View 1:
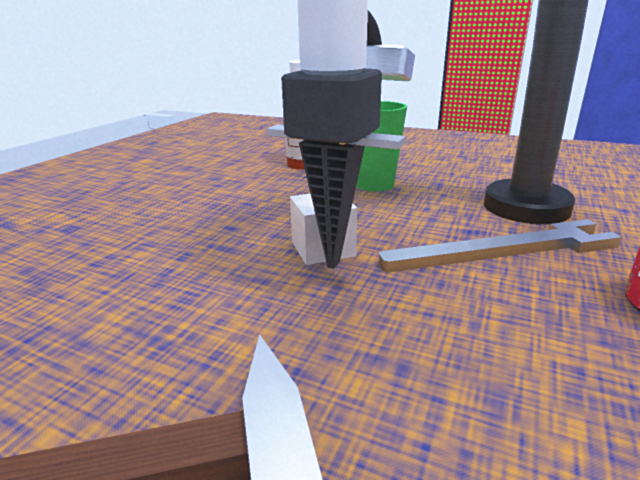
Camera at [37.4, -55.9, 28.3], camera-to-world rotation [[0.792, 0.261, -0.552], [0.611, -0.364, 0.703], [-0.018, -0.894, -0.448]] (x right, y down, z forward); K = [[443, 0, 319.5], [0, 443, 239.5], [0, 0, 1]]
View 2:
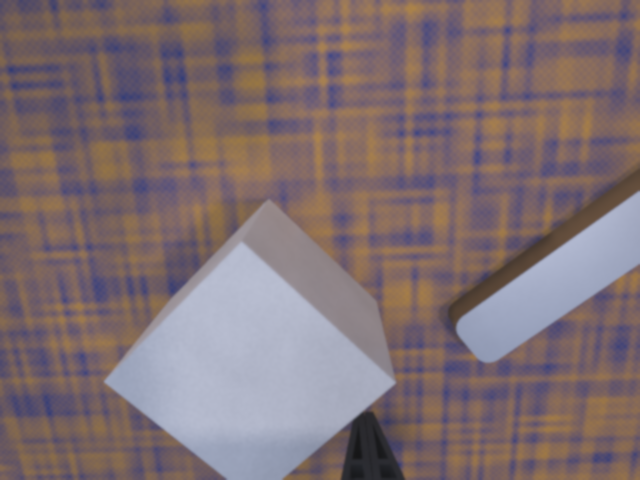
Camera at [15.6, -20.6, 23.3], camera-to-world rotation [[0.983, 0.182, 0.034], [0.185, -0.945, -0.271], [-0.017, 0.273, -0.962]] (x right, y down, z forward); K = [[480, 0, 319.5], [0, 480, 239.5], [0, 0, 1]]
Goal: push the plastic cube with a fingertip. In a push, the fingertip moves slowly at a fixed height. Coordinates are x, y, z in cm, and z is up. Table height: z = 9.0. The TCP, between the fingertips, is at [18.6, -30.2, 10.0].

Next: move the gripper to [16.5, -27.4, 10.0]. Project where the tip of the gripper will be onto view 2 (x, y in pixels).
[315, 337]

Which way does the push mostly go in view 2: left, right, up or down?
up

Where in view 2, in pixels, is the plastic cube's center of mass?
[262, 334]

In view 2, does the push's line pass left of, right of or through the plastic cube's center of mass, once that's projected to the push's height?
Right of it

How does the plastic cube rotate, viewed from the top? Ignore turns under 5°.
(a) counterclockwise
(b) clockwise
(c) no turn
a

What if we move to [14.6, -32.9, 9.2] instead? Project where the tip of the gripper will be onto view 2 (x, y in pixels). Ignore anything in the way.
[234, 457]

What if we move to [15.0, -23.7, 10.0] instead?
[285, 212]

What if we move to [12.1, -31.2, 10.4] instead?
[155, 423]

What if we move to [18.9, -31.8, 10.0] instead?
[362, 467]

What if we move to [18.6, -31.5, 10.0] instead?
[355, 459]
